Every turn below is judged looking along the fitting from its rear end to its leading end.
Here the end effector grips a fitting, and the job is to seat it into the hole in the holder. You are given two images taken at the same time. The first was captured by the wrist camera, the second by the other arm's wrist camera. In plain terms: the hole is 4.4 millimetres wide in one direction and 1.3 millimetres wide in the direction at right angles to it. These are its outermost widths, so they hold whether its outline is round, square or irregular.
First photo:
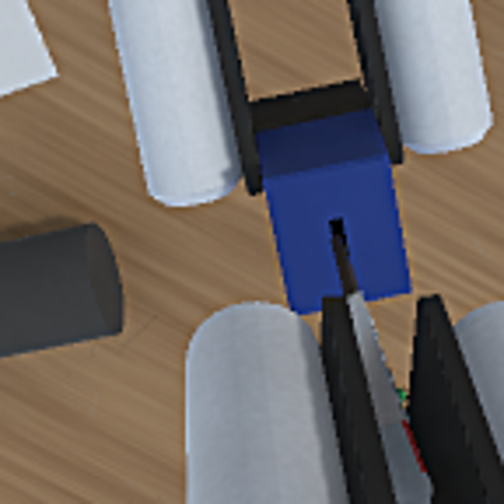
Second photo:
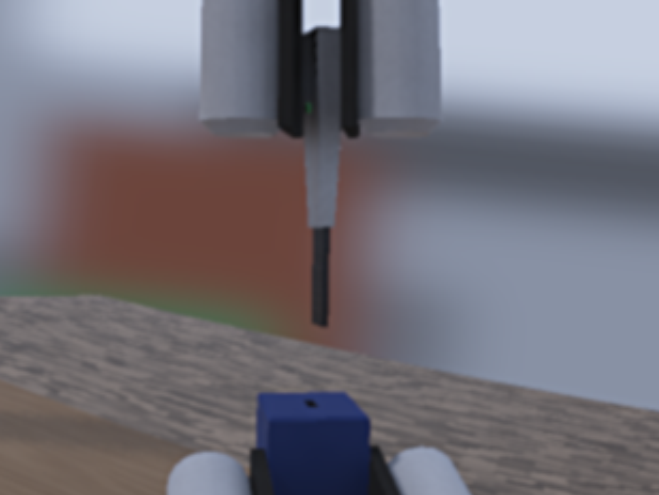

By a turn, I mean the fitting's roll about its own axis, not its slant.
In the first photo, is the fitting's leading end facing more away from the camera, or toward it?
Away
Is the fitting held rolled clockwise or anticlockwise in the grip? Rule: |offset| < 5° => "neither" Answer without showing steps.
Anticlockwise
